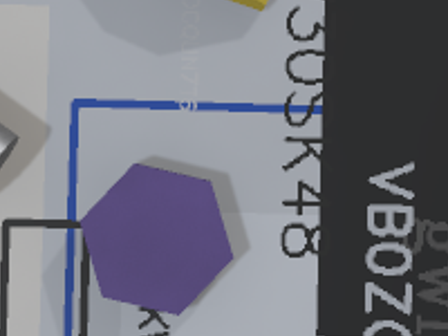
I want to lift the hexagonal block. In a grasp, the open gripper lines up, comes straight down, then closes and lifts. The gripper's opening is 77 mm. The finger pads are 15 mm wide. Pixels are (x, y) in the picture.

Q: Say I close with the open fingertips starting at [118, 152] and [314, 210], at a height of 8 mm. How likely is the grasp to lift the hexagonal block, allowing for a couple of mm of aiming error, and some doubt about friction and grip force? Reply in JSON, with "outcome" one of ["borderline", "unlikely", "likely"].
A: {"outcome": "borderline"}
